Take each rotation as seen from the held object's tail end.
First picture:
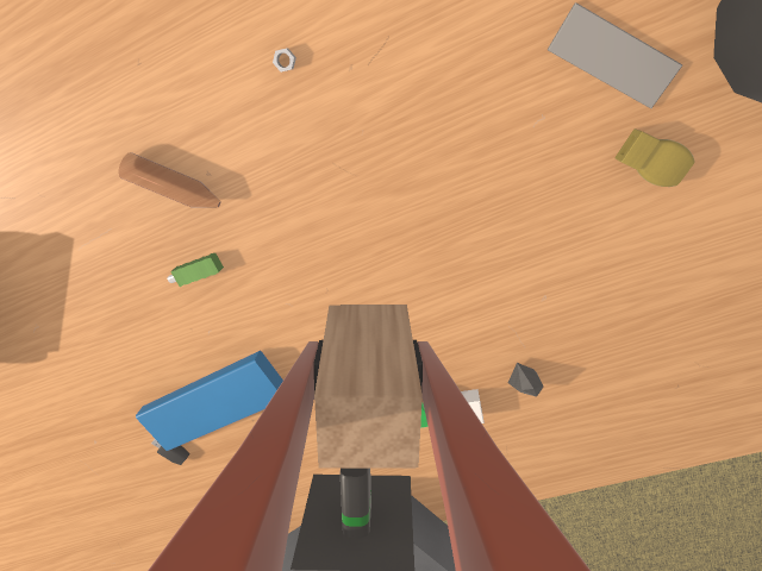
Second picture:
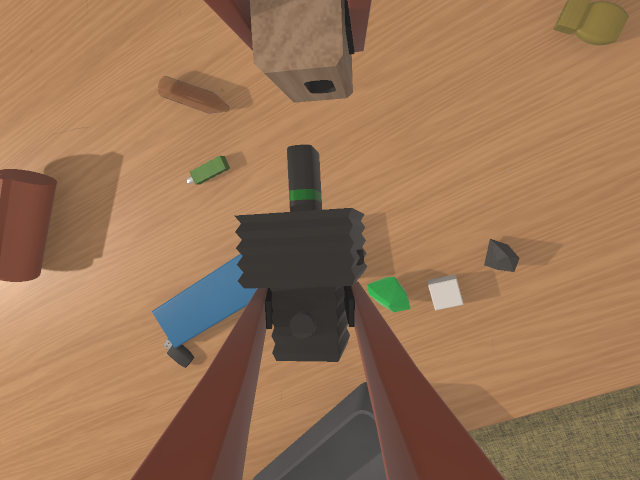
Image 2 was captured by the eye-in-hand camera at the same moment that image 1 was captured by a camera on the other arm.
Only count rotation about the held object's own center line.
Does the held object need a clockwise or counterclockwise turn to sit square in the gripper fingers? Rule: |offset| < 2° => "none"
clockwise
